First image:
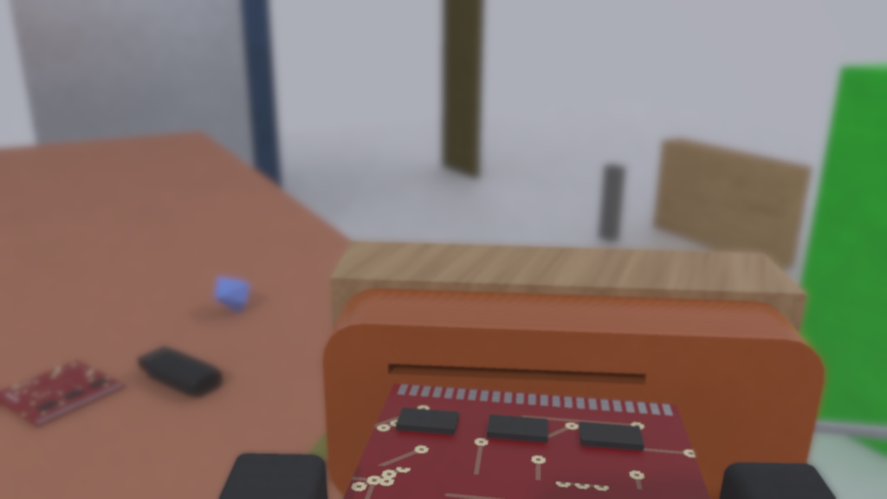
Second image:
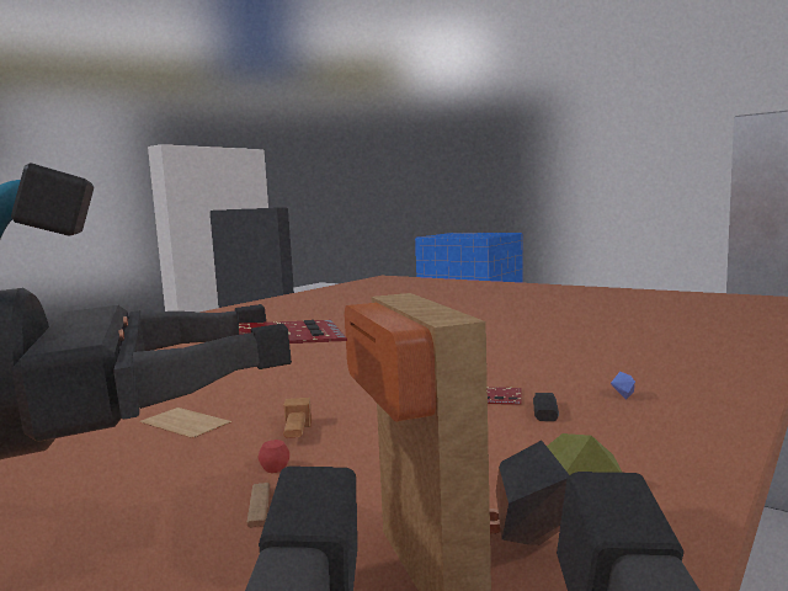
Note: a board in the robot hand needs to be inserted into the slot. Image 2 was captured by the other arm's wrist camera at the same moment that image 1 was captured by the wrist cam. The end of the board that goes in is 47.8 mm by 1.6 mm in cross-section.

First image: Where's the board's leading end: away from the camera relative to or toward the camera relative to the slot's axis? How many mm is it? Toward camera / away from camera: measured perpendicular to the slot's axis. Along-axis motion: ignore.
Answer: toward, 2.5 mm
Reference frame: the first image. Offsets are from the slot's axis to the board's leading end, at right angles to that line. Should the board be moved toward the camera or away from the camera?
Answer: away from the camera
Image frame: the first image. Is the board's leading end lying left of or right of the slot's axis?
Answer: right
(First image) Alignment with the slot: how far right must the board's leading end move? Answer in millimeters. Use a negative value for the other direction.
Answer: -2.6
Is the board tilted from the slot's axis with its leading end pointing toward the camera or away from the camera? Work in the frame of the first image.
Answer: away
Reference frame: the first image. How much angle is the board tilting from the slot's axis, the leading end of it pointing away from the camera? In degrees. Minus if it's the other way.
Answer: 4
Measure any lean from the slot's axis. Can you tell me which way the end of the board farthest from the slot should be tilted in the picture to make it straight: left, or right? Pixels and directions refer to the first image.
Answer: Right
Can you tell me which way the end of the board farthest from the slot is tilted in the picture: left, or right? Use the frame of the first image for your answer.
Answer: Left
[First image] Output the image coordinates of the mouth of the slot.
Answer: (515, 374)
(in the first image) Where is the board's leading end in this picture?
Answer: (531, 397)
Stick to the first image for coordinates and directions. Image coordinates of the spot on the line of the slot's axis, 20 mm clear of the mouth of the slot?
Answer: (518, 435)
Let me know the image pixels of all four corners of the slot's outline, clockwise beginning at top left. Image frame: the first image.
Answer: (388, 363), (646, 374), (645, 384), (388, 374)
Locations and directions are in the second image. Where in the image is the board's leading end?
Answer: (338, 329)
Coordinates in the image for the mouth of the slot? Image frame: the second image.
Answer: (361, 331)
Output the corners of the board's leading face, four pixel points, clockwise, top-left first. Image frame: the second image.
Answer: (331, 319), (346, 337), (346, 340), (331, 322)
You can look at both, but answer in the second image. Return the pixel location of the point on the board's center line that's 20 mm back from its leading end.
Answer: (299, 331)
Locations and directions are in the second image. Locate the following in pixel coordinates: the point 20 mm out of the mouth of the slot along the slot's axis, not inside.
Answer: (324, 335)
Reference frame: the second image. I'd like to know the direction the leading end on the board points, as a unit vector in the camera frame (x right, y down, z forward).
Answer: [0.97, -0.03, 0.25]
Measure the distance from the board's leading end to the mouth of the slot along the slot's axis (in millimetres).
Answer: 12.8 mm
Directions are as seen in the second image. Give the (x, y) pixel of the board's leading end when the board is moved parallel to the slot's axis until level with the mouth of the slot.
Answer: (362, 326)
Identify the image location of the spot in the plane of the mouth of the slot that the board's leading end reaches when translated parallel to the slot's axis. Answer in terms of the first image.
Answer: (528, 361)
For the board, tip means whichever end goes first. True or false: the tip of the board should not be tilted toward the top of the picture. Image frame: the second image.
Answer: False
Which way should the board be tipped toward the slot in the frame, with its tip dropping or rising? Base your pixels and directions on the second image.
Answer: rising
